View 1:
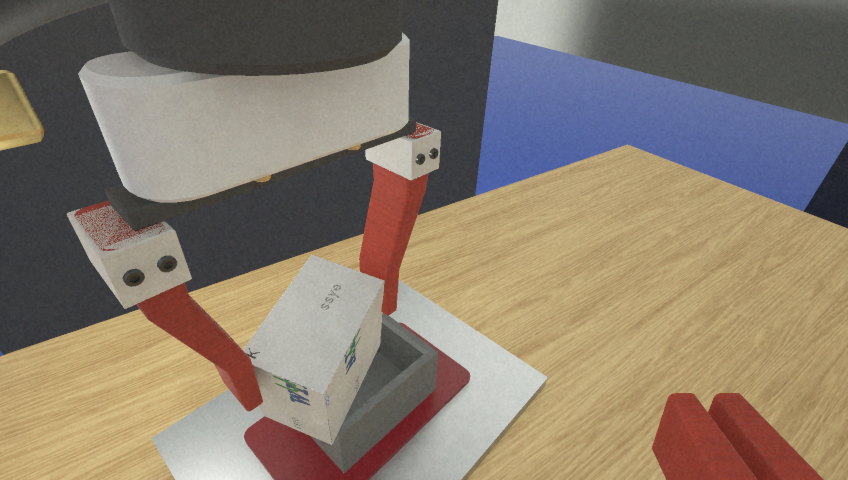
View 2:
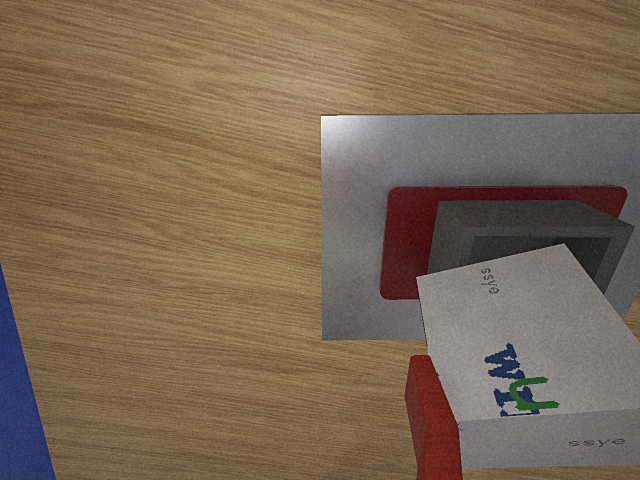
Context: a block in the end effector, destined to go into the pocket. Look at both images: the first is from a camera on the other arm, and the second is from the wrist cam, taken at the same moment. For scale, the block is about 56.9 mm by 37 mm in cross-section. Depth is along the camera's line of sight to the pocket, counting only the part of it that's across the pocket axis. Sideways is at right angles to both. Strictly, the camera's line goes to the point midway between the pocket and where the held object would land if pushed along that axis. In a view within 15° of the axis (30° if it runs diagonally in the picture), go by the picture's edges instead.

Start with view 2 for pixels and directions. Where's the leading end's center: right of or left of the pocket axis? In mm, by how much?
Left, 16.7 mm
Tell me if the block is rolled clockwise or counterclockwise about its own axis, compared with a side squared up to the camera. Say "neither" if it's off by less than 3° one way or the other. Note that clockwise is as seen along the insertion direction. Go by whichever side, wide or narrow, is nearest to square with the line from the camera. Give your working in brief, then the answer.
Across its leading end, its midline runs from [426, 303] to [565, 276]
Square to the camera, that would run from [427, 307] to [564, 271]
So it's rolled about 6° clockwise
=> Clockwise
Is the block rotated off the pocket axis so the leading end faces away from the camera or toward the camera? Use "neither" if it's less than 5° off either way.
neither
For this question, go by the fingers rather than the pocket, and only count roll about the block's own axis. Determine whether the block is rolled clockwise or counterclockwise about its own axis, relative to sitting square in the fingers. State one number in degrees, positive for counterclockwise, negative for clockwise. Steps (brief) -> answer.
Across its leading end, its midline runs from [426, 303] to [565, 276]
Square in the fingers, that would run from [425, 285] to [559, 296]
So it's rolled about 25° counterclockwise
=> 25
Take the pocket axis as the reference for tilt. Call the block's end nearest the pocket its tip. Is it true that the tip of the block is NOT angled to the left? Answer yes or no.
yes
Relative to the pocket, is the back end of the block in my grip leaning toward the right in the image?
No
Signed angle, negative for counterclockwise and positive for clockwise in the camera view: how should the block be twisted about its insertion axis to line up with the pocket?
24°
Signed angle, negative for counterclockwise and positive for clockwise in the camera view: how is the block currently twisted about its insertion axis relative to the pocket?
-24°
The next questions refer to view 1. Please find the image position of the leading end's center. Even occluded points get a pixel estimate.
[325, 377]
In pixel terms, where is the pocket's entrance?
[361, 361]
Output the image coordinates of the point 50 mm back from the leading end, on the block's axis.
[318, 329]
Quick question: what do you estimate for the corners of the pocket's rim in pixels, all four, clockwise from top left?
[294, 372], [376, 316], [423, 352], [341, 419]
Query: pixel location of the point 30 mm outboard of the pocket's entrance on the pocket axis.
[358, 324]
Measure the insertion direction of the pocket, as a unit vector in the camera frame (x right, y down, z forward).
[-0.04, 0.82, 0.57]
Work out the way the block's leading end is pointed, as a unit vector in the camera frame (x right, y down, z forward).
[-0.11, 0.66, 0.75]
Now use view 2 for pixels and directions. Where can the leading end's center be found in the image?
[491, 290]
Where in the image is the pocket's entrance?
[533, 279]
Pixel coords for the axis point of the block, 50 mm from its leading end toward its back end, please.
[536, 404]
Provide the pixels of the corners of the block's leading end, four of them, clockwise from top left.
[415, 276], [563, 242], [566, 304], [435, 327]
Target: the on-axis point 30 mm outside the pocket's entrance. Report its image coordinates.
[580, 321]
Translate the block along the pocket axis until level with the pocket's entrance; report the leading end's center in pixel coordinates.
[482, 280]
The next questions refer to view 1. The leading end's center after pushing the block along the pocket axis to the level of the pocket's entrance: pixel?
[327, 387]
